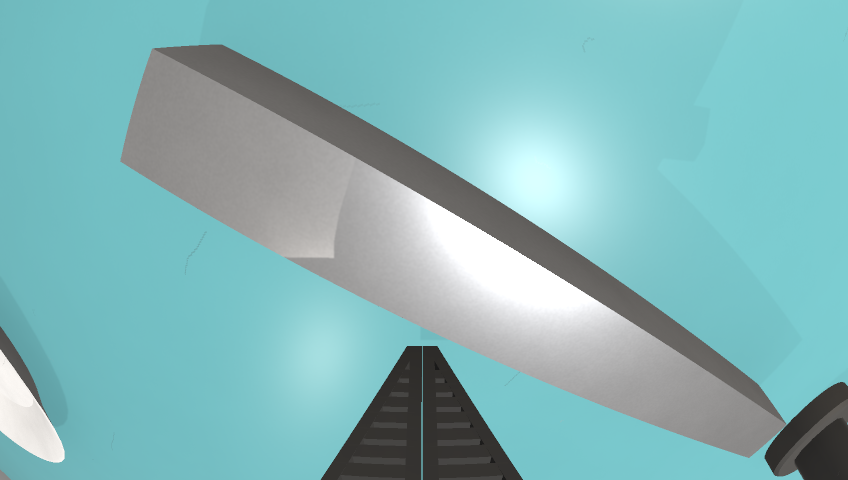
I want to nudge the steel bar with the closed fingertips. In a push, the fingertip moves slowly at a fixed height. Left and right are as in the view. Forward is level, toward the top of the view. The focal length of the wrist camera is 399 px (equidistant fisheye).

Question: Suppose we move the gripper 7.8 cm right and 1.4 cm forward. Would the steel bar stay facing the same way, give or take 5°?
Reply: Yes.

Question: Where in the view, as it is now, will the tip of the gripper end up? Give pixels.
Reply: (658, 320)

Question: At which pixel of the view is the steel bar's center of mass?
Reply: (609, 339)
